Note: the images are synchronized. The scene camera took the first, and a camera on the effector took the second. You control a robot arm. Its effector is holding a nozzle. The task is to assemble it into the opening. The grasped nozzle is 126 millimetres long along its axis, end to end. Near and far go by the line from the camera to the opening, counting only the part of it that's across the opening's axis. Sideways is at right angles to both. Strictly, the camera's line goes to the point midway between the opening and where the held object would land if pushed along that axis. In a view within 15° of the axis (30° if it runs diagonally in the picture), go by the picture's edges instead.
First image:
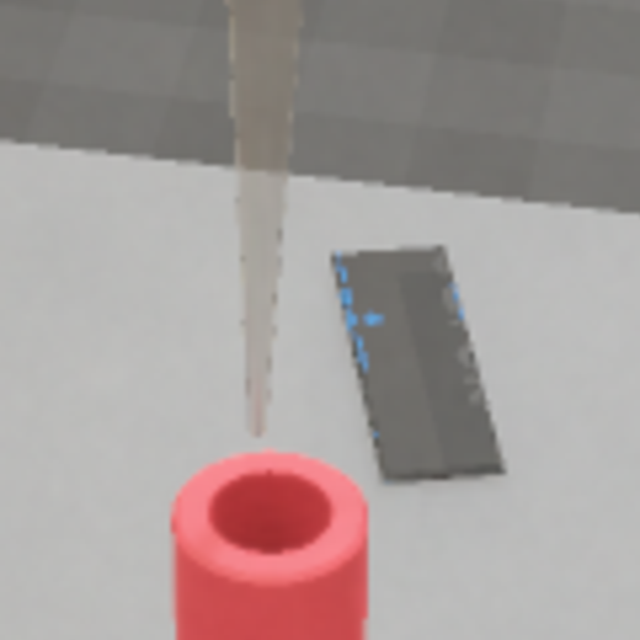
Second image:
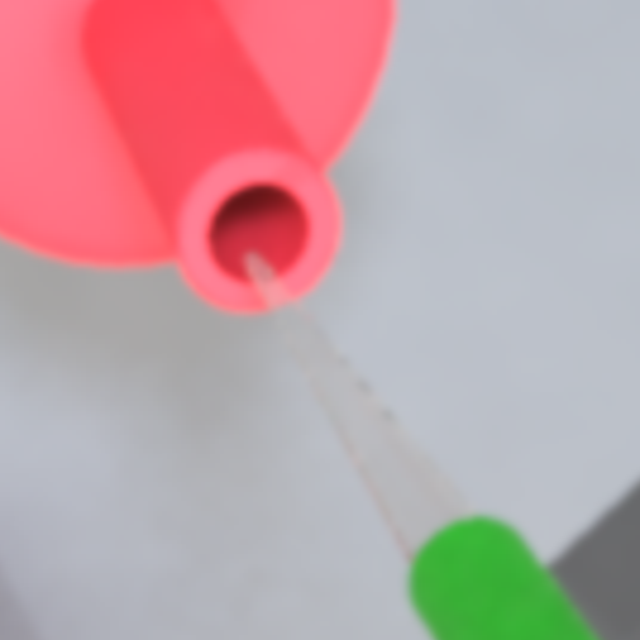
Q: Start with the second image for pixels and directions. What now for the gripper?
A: Swing the nozzle's rear end 3 deg to the left and 4 deg nearer to the camera, pivoting on its tip. Shift the nozzle 1 mm to the right and 1 mm further from the camera. Then push it straight in.
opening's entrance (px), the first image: (270, 511)
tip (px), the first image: (257, 430)
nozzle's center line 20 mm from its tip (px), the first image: (261, 172)
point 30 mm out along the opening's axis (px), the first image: (269, 95)
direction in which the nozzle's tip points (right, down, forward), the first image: [-0.08, 0.64, 0.77]
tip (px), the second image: (251, 259)
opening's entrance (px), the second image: (258, 233)
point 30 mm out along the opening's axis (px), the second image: (346, 396)
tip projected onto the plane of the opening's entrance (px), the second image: (237, 233)
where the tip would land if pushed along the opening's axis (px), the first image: (257, 497)
